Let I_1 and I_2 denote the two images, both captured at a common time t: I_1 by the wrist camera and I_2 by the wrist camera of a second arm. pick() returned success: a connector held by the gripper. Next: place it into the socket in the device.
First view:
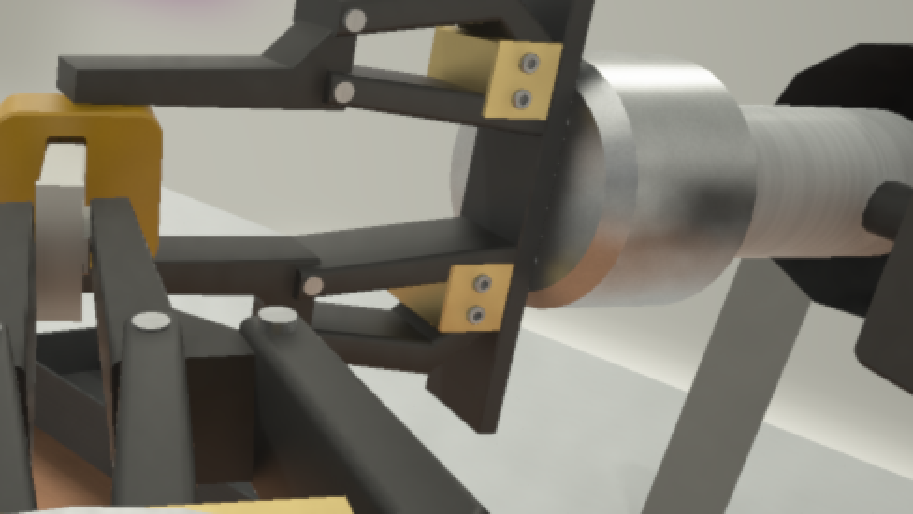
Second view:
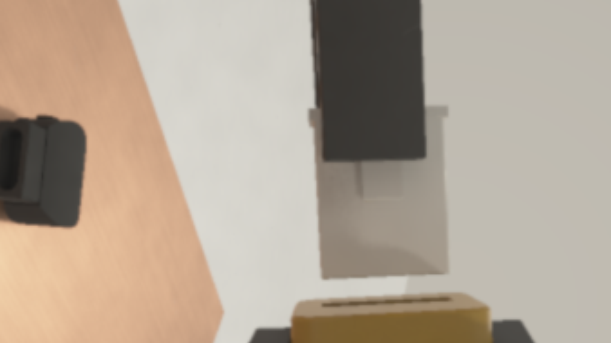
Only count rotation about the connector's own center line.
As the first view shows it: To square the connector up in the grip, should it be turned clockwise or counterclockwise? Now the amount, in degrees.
counterclockwise, 2.7 deg
